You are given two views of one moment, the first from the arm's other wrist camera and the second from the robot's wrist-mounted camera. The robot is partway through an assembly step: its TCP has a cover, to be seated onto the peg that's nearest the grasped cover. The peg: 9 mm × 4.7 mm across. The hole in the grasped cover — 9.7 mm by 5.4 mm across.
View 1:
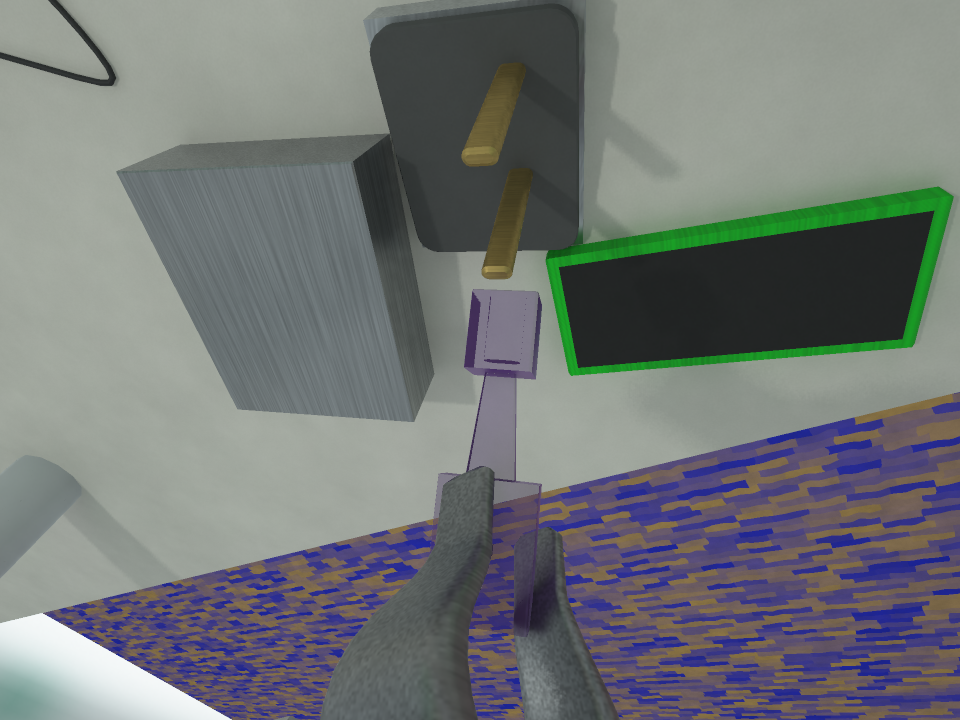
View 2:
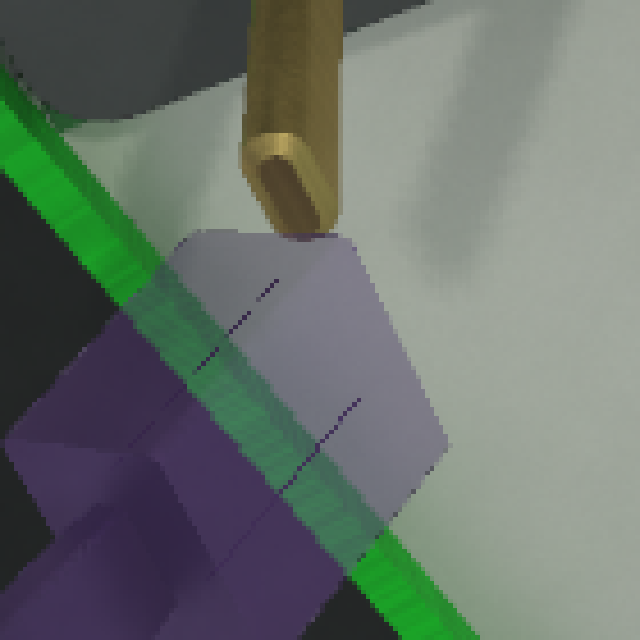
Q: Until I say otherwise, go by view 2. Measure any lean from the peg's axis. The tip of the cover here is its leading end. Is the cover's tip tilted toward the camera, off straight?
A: Yes.
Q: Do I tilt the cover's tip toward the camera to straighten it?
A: No.
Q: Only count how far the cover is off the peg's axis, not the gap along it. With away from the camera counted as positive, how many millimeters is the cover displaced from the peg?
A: 4.3 mm
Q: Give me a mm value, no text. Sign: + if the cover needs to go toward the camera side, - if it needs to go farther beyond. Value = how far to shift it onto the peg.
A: 4.3
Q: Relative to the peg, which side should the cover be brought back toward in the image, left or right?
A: Left
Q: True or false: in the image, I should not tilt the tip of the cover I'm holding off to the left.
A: False
